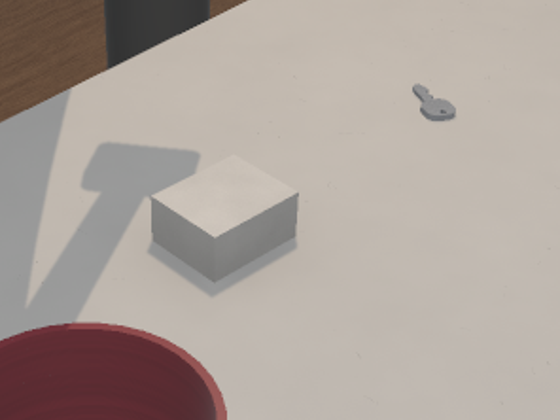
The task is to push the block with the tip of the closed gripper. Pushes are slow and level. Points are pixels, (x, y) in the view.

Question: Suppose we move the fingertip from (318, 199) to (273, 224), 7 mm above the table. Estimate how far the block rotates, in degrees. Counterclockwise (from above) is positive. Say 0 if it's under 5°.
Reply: -11
